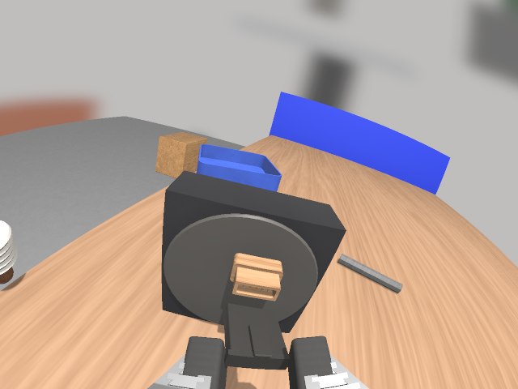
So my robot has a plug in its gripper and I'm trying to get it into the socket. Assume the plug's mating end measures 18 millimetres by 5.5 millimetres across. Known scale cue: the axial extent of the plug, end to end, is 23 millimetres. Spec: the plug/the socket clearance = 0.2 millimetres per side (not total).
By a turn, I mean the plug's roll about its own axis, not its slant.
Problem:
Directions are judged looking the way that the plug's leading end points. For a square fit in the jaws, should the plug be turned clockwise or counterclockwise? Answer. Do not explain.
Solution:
counterclockwise
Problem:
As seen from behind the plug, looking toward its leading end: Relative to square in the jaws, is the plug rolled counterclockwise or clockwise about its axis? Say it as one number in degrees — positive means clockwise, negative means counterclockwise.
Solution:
19.2
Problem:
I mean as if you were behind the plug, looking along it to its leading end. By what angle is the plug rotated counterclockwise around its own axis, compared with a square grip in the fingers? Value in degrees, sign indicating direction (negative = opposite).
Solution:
-19.2
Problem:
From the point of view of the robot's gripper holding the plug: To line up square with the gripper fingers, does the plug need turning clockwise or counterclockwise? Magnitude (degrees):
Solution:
19.2 degrees counterclockwise
